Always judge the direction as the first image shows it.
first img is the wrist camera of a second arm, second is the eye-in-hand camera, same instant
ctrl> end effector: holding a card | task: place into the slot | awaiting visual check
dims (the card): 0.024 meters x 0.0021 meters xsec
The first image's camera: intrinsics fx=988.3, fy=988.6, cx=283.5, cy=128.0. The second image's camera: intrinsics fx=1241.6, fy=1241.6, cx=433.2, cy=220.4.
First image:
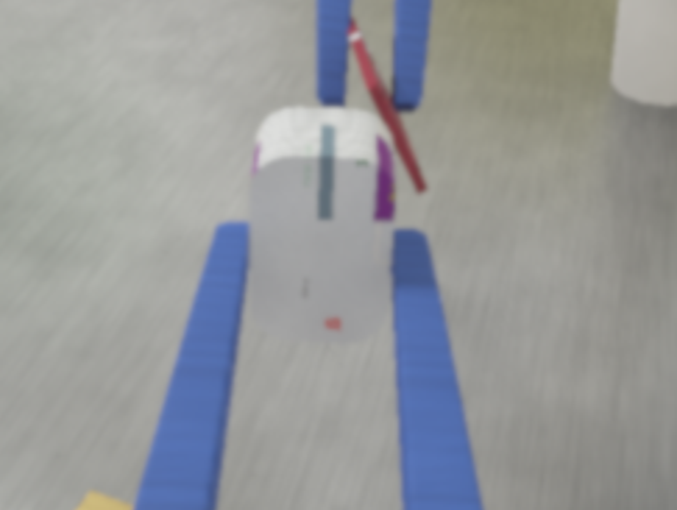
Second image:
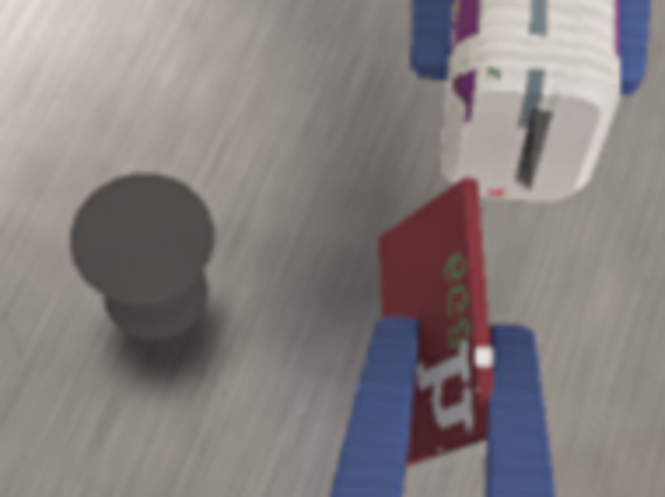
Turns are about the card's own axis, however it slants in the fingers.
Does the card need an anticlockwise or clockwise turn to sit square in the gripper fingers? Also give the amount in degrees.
29 deg clockwise
